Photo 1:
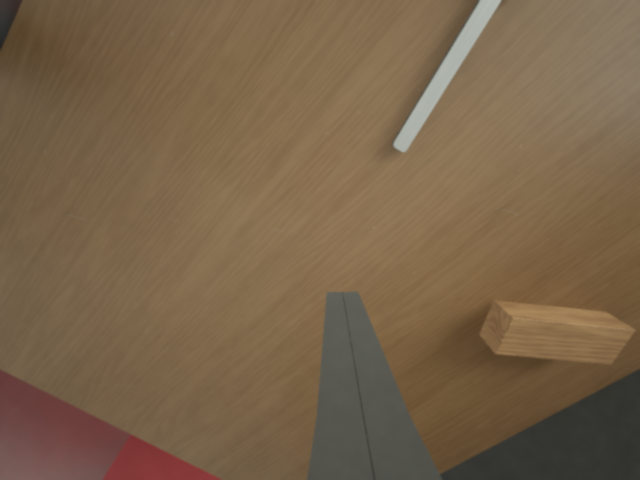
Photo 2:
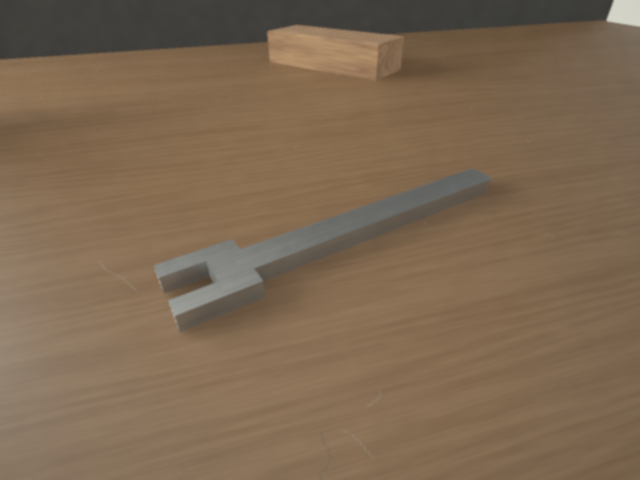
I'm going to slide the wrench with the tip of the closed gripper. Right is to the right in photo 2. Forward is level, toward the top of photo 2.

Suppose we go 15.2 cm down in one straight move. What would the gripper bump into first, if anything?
Nothing
